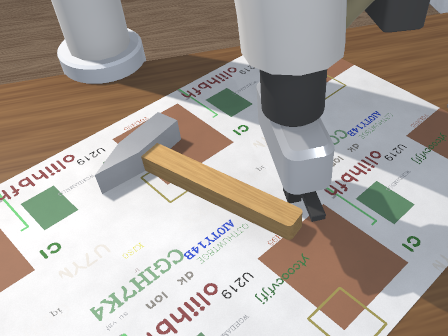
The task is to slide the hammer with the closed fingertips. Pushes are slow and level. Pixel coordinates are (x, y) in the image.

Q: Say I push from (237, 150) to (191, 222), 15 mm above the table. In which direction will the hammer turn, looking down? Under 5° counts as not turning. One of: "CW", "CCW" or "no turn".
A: CW
